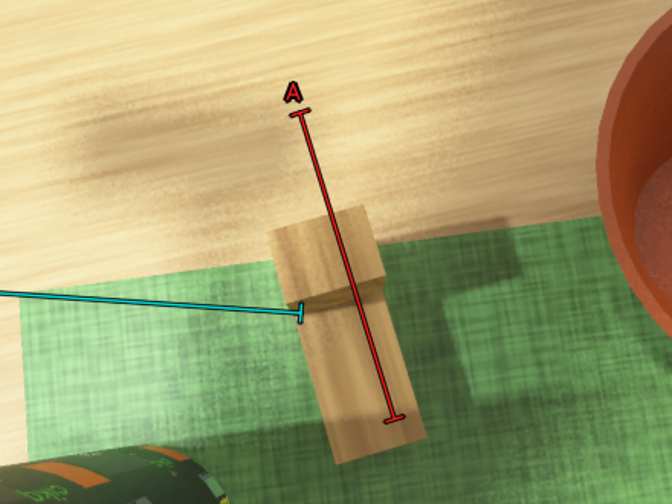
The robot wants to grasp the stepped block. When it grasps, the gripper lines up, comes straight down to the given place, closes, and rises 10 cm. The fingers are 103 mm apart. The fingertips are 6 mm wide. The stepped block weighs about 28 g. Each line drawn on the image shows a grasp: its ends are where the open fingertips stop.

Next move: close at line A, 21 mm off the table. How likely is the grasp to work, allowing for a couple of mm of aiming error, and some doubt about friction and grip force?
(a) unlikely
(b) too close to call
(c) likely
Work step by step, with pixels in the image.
Open fingertips: [299, 112] and [394, 419]
Way in: clear.
The fingers overlap it by 16 mm from their tips.
Width at the pads: 21 mm
Once gripped, the pads press on it head-on.
Weight: about 28 g
Center of mass: [343, 321], 18 mm horizontally from the middle of where it's gripped
The pads can hold that.
Answer: c
